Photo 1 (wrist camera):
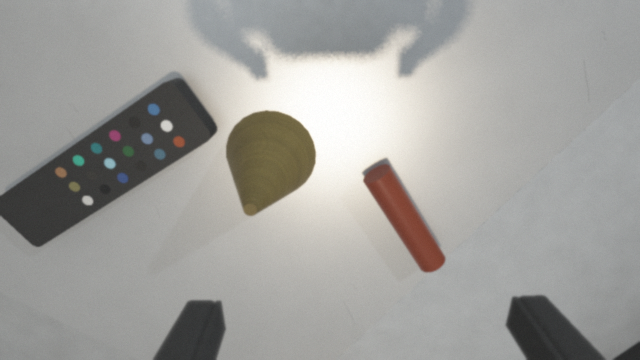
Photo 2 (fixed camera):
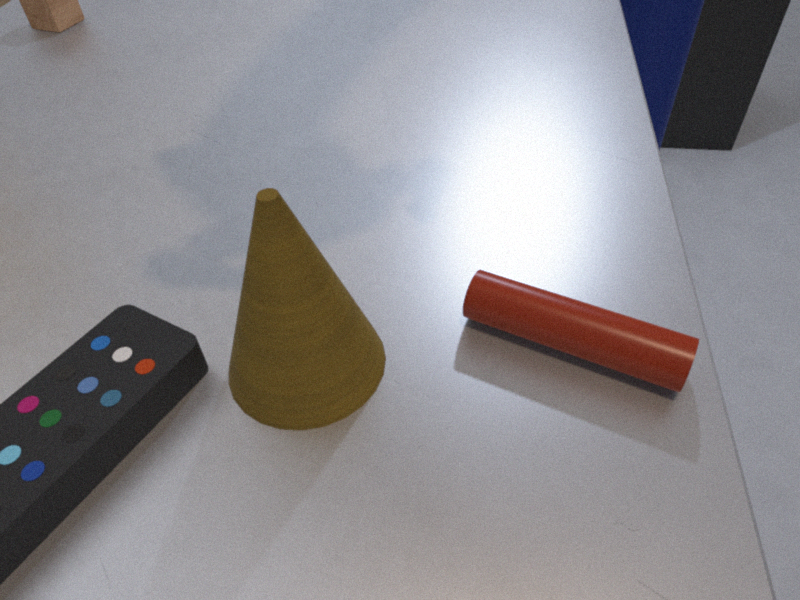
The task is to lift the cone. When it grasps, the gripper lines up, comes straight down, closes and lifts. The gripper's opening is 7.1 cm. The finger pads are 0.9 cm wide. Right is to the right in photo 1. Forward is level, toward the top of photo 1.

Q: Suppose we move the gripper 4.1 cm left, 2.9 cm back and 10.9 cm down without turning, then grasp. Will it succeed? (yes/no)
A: no
